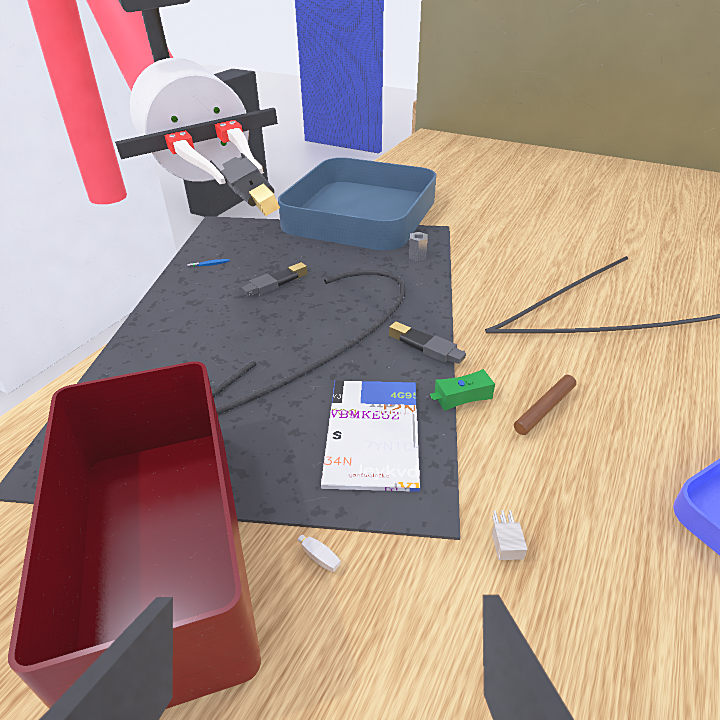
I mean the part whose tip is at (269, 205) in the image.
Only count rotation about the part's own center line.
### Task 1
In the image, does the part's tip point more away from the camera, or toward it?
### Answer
toward
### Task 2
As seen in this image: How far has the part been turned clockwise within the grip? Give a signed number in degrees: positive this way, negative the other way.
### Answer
-15.4
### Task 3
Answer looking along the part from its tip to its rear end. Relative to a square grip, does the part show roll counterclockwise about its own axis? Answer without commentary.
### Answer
yes
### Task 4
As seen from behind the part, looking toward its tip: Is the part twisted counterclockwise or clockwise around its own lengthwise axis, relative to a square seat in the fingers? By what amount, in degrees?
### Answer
clockwise, 15.4 degrees
